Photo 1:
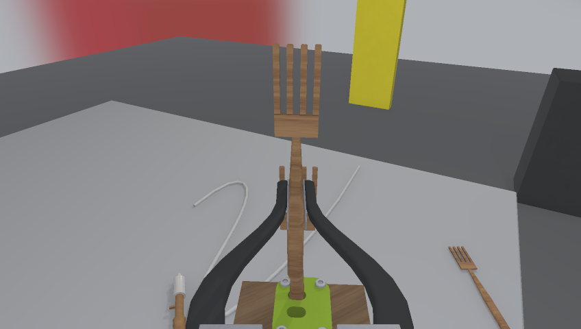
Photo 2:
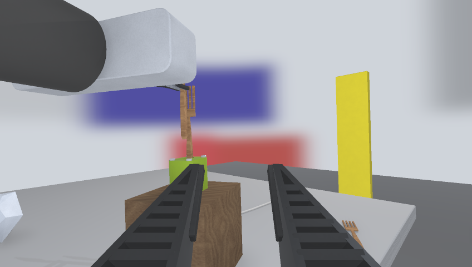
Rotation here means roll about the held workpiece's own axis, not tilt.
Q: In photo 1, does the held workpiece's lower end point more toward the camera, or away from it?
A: Away
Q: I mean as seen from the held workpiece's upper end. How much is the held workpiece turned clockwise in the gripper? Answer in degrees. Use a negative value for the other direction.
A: 4
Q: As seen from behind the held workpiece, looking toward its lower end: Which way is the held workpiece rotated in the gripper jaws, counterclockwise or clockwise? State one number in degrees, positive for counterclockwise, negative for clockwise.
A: -4
